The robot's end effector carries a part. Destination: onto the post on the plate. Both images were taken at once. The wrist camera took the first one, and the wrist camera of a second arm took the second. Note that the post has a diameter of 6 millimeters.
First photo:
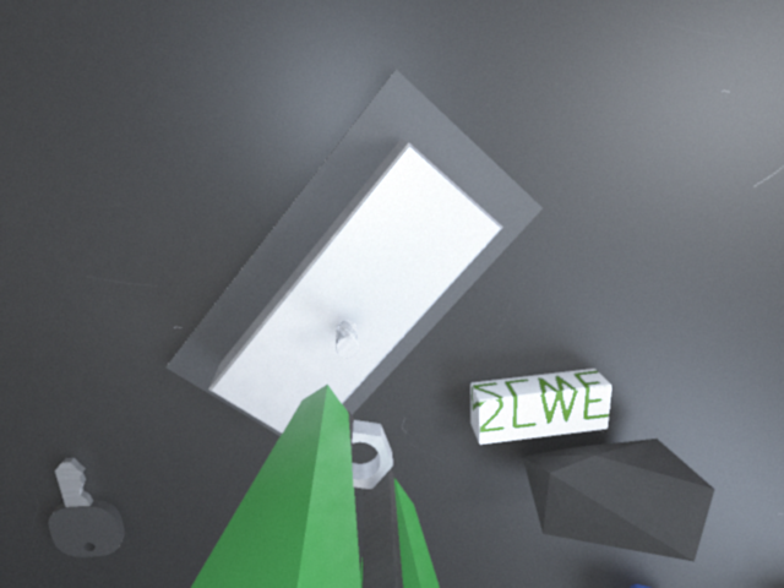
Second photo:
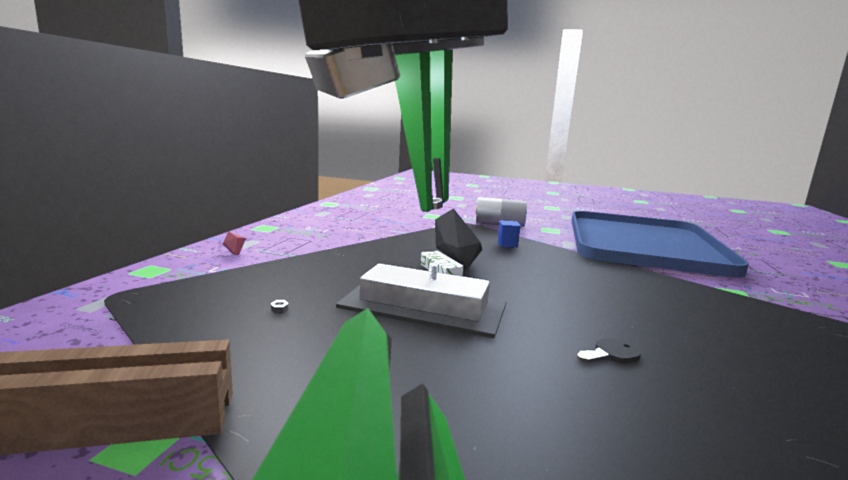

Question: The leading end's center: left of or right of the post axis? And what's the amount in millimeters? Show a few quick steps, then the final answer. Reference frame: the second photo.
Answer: Leading end at (435, 207), post at (433, 264)
Gap along the axis ≈ 40.2 mm
Pushed straight on, it lands at (431, 263)
Its miss has a component of 2.3 px left
Scale that way ≈ 1.43 px/mm
Offset = 2.3 / 1.43 = 1.6 mm
Answer: Left, 1.6 mm

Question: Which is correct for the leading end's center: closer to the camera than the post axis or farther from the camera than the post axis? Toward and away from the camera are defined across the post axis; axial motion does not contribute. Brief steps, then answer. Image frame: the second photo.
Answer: The second photo: leading end at (435, 207), post at (433, 264)
The first photo: leading end at (360, 446), post at (347, 348)
Let g be the gap along the axis, d the offset away from the second photo's camera, and s the offset to the right in the second photo
s ≈ -1.6 mm
In the second photo it looks 38.4 mm out along the axis: 0.95 g + 0.32 d = 38.4
In the first photo it looks 1.7 mm across the axis (right is positive): 0.9 d - 0.43 s = 1.7
Solving: g = 40.0 mm, d = 1.1 mm
Answer: Farther

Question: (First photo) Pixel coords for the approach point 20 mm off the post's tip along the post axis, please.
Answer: (348, 390)

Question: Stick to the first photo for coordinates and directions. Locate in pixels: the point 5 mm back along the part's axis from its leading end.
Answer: (359, 460)

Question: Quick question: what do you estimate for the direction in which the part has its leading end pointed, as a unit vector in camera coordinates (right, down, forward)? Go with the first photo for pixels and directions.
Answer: [-0.03, -0.19, 0.98]

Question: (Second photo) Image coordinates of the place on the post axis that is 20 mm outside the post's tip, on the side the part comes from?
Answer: (435, 236)

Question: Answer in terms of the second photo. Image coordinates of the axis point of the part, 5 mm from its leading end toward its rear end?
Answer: (434, 200)

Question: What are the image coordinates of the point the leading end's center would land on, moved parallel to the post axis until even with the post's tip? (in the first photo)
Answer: (354, 344)

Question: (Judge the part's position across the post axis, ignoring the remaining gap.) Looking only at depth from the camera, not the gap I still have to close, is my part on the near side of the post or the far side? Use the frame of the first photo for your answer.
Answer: It's on the near side.

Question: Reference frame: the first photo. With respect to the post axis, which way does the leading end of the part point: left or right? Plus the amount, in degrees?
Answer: Right, 3°
